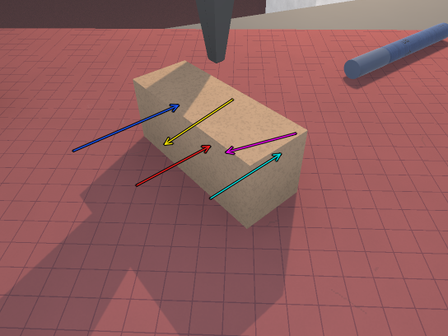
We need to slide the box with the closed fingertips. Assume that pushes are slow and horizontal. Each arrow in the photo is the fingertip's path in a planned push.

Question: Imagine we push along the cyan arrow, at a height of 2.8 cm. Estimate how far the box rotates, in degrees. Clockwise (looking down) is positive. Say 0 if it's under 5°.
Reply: -28

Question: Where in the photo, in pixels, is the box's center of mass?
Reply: [211, 133]

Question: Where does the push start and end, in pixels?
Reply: From [210, 198] to [280, 154]
